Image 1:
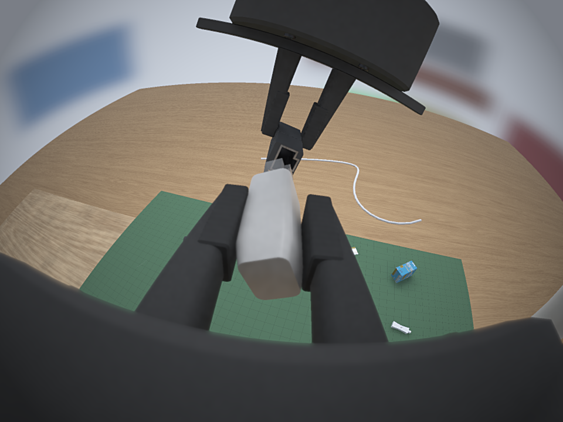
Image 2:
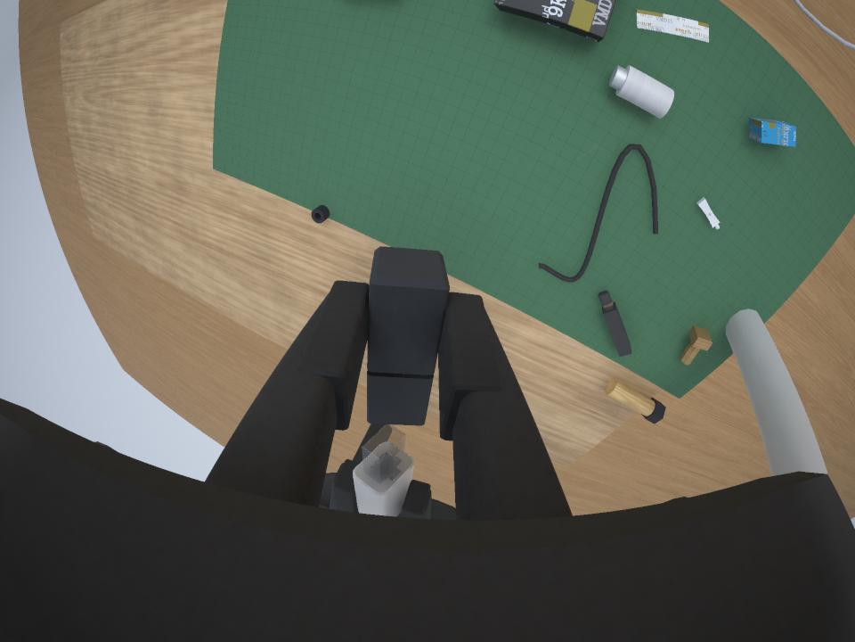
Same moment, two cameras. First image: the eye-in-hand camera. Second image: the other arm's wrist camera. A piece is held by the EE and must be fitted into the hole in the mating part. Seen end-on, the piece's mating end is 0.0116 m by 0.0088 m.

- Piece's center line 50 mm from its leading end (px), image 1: (271, 277)
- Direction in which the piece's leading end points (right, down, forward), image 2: [0.10, -0.80, -0.59]
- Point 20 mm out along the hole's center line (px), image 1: (282, 181)

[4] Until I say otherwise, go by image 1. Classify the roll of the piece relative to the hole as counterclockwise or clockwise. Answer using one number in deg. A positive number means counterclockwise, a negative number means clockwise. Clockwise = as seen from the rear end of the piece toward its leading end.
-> 39

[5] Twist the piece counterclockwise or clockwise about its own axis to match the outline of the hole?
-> Clockwise
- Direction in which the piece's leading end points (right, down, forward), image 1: [0.02, -0.60, 0.80]
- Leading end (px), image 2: (384, 440)
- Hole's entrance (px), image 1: (283, 160)
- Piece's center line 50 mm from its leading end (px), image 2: (383, 509)
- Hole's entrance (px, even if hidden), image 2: (396, 401)
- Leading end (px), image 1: (277, 172)
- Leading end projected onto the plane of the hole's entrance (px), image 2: (386, 403)

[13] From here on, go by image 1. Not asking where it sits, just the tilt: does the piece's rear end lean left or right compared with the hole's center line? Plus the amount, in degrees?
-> Right, 1 deg
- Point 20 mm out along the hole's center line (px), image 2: (392, 446)
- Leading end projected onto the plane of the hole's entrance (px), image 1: (279, 157)
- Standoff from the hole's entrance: 16.0 mm

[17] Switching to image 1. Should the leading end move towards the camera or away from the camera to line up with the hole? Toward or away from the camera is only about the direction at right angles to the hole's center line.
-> Away

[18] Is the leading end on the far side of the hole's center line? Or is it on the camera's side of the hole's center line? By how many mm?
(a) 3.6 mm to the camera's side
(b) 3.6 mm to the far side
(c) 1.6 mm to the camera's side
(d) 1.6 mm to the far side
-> c

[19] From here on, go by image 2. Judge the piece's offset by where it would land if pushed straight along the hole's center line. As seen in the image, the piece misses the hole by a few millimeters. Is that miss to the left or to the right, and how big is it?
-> To the left, 2.4 mm

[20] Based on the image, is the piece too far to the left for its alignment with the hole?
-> Yes
